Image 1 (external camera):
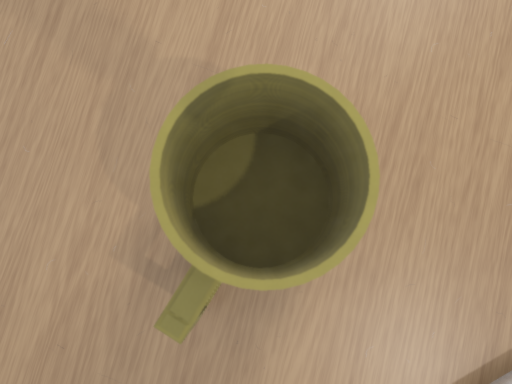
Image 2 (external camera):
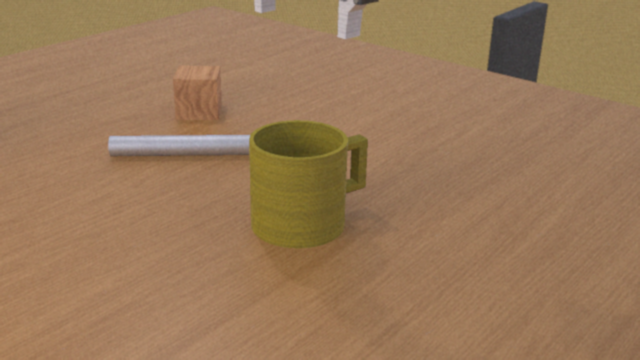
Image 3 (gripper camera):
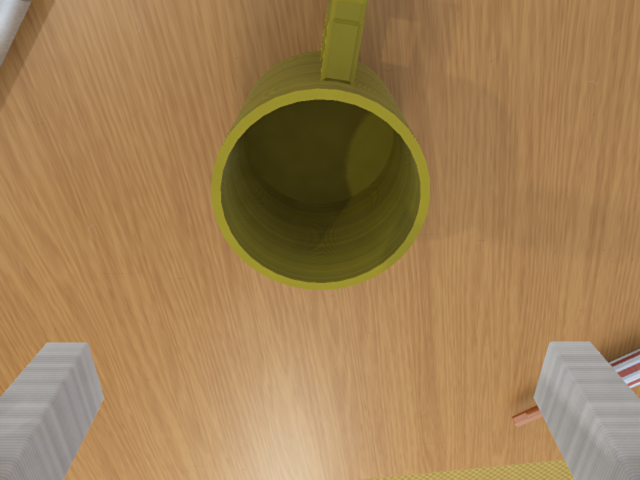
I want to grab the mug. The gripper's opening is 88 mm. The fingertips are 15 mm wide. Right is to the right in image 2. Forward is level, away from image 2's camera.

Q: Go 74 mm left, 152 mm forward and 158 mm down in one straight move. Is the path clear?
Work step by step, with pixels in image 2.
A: Path of the gripper's tip: (304, 22) to (234, 133)
Height above the table: 175 mm to 17 mm
Nothing is in the way.
Answer: Yes
